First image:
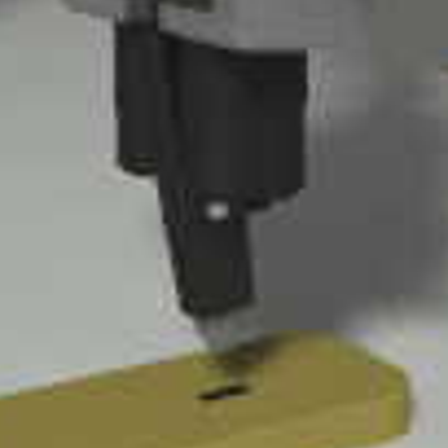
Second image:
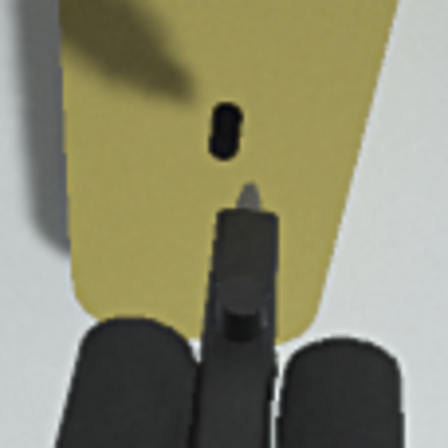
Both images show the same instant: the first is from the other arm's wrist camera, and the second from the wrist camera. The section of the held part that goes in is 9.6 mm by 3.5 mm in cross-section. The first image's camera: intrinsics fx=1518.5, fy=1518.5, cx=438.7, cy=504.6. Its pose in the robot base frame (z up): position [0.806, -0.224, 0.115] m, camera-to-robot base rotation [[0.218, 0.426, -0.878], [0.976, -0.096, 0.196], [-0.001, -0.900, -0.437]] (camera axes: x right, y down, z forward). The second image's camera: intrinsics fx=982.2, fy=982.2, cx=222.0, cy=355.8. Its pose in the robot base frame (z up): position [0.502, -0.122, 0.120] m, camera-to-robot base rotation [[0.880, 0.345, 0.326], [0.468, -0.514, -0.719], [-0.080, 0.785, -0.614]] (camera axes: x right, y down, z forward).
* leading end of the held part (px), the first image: [224, 348]
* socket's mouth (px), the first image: [224, 393]
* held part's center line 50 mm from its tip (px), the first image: [183, 71]
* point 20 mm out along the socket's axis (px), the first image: [217, 290]
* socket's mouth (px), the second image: [225, 132]
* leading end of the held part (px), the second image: [249, 194]
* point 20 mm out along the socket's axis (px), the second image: [213, 231]
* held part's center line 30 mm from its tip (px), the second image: [234, 380]
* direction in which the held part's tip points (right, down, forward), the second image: [0.07, -0.84, 0.54]
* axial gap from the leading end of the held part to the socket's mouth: 10.6 mm
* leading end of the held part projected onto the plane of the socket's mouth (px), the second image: [254, 144]
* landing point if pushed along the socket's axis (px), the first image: [227, 401]
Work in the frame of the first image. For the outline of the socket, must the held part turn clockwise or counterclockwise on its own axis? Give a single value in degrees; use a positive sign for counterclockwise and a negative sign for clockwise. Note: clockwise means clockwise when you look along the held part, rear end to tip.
-3
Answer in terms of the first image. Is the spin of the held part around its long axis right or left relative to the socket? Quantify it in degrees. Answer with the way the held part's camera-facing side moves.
right, 3°
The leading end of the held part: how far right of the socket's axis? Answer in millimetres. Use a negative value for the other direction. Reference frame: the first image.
0.6
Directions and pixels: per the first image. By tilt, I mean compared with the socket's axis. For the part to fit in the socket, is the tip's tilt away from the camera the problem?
Yes
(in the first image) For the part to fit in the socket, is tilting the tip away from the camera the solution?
No
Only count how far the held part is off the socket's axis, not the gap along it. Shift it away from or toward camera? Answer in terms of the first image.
Away
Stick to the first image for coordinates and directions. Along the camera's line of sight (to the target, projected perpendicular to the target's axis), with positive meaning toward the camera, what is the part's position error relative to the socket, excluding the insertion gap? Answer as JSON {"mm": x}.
{"mm": 4.5}
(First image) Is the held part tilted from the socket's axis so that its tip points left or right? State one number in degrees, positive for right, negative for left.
4
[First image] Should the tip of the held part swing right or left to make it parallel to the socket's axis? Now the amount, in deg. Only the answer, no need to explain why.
left, 4°
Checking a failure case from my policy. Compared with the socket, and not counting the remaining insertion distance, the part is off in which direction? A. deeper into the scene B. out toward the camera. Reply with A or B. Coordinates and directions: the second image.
A
